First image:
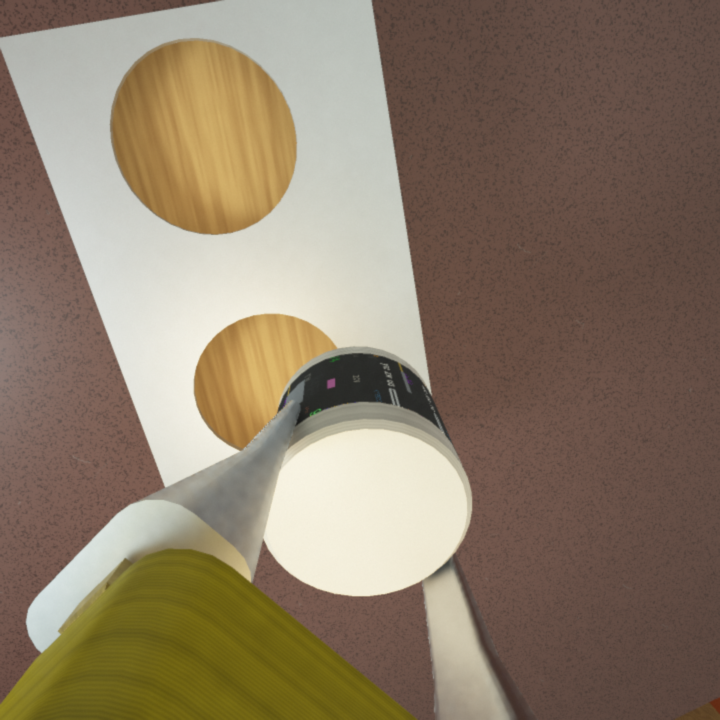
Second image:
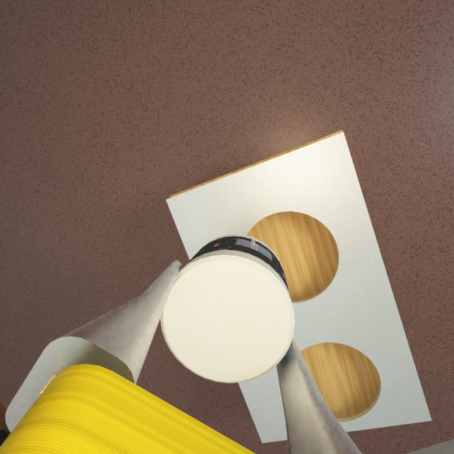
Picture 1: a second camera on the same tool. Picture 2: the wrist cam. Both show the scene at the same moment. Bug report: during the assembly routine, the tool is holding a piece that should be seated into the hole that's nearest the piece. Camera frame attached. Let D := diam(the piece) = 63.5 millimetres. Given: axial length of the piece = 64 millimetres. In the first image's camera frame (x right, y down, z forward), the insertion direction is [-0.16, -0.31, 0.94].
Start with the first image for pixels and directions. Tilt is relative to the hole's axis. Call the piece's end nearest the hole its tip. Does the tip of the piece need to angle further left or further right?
Further left
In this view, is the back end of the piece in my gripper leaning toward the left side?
Yes
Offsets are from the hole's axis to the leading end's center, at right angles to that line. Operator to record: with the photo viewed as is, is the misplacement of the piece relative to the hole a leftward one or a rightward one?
Rightward
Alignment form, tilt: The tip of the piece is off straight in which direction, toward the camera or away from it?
The tip is off straight by 2° toward the camera.
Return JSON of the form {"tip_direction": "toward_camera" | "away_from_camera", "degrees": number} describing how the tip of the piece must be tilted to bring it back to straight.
{"tip_direction": "away_from_camera", "degrees": 2}
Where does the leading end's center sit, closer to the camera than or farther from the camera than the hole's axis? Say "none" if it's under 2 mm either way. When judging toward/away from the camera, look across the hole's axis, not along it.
farther
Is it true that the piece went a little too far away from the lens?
Yes
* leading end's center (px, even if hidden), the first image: (355, 417)
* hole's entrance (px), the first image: (272, 388)
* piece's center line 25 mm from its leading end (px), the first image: (359, 449)
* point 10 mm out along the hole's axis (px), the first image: (272, 396)
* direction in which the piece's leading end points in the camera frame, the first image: [-0.05, -0.37, 0.93]
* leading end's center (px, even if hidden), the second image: (236, 281)
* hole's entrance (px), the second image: (288, 258)
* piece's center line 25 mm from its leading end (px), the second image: (232, 294)
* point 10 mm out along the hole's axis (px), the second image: (288, 262)
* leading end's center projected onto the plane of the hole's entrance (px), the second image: (245, 262)
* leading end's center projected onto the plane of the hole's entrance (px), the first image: (342, 384)
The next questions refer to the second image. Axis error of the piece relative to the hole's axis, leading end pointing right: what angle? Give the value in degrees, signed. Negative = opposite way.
-4
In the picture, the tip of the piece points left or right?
left
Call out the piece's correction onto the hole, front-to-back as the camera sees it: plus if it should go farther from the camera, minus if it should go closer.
-13.0 mm
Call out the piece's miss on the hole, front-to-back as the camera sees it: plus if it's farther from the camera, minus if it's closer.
+13.0 mm
